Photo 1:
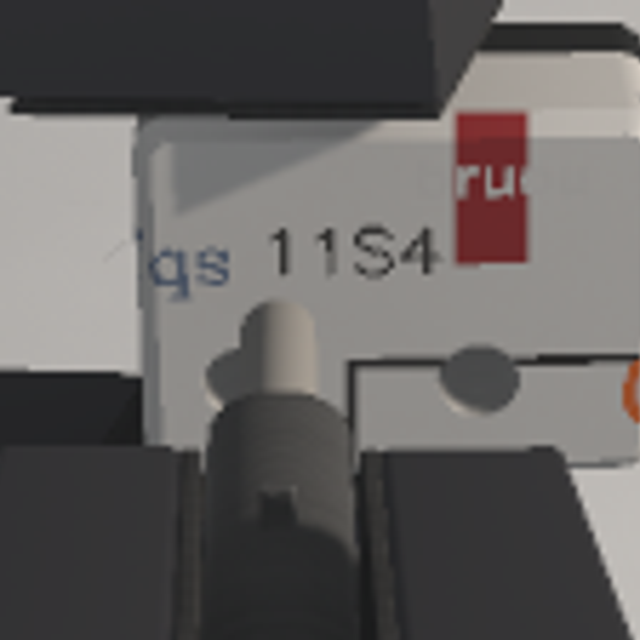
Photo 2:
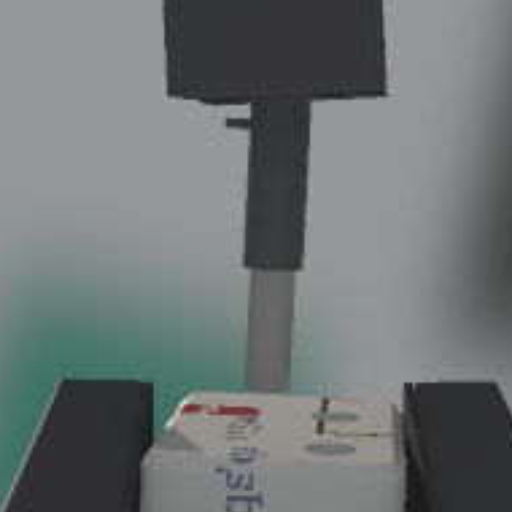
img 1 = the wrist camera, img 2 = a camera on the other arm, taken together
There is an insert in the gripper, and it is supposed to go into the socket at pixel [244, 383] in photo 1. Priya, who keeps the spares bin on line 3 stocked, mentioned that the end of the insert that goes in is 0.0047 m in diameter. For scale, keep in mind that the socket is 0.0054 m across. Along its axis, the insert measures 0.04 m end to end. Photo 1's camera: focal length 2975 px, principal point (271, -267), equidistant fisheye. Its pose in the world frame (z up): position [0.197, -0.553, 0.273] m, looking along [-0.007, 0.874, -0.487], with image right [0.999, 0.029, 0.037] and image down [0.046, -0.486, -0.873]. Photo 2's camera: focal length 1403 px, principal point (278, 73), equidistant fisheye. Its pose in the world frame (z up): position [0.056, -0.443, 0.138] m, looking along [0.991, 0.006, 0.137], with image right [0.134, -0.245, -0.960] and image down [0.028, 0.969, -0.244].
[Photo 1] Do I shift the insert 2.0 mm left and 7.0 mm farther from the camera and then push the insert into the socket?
Yes. It's already straight, so go ahead.
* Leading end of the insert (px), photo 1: (277, 330)
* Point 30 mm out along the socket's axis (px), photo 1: (230, 637)
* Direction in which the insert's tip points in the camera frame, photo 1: [0.00, -0.30, 0.95]
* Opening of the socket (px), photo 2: (330, 449)
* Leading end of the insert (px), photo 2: (266, 389)
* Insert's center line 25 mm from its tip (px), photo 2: (278, 148)
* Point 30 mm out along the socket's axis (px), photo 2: (340, 157)
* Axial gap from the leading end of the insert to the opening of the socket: 5.5 mm
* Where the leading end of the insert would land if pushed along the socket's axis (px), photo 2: (265, 440)
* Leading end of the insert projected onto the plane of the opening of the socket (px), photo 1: (279, 290)
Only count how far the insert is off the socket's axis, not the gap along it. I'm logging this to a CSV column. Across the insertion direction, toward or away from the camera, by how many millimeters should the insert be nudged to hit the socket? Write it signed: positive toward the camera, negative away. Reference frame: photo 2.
2.7
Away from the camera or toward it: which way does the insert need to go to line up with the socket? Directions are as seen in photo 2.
toward
